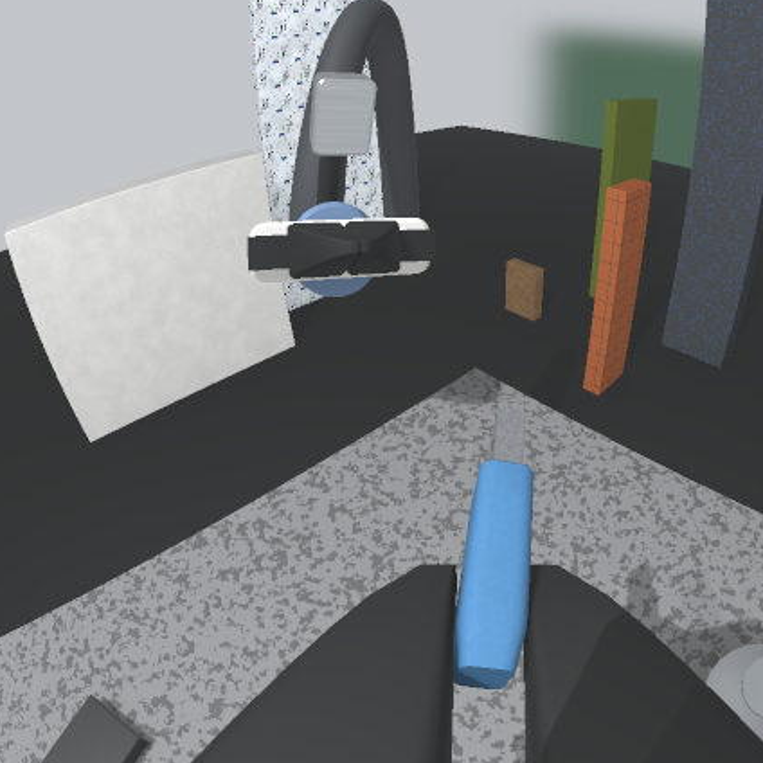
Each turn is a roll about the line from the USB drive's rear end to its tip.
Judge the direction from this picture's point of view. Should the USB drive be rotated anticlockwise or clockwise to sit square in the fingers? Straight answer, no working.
Anticlockwise

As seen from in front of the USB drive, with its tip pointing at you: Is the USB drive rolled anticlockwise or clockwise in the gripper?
Anticlockwise

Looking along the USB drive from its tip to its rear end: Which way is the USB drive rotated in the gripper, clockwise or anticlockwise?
Anticlockwise
